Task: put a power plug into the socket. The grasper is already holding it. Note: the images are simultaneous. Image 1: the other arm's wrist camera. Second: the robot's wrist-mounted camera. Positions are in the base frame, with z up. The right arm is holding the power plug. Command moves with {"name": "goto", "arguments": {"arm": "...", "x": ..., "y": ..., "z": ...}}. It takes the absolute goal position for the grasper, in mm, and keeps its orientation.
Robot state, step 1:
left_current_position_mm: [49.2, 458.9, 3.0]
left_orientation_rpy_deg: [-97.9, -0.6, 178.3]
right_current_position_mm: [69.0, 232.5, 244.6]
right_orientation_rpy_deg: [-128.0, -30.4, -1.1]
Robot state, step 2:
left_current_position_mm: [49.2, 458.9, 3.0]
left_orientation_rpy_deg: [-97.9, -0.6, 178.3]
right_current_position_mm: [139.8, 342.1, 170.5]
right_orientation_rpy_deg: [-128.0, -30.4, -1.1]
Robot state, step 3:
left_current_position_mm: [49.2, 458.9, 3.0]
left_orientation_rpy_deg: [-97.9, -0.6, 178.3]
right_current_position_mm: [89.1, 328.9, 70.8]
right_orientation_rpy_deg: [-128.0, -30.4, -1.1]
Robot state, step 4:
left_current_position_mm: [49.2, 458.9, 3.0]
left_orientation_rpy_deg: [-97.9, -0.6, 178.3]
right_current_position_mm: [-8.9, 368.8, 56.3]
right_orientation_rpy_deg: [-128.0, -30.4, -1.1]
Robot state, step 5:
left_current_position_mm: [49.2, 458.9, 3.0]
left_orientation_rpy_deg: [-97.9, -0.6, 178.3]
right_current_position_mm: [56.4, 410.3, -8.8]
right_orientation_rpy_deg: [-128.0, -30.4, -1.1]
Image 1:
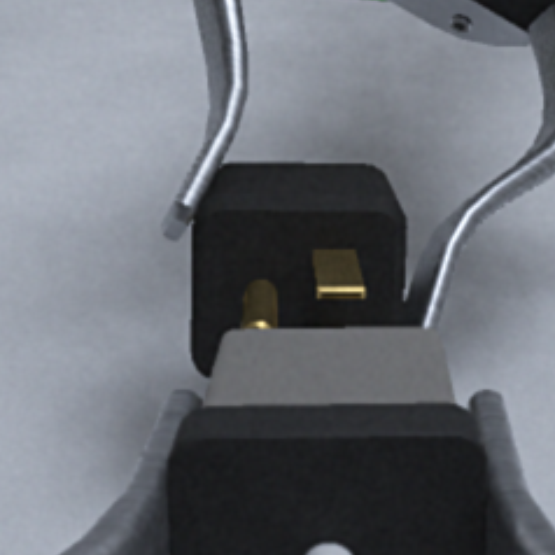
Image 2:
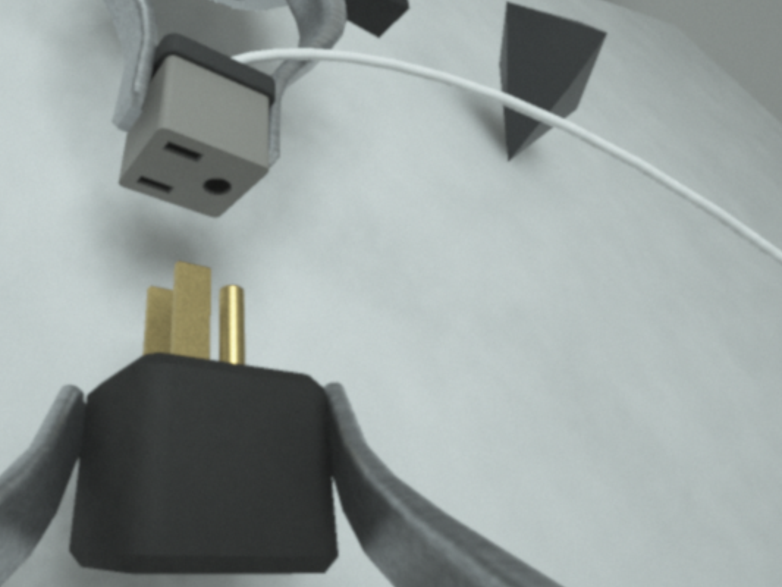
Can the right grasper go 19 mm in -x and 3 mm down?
{"name": "goto", "arguments": {"arm": "right", "x": 37.4, "y": 410.3, "z": -11.8}}
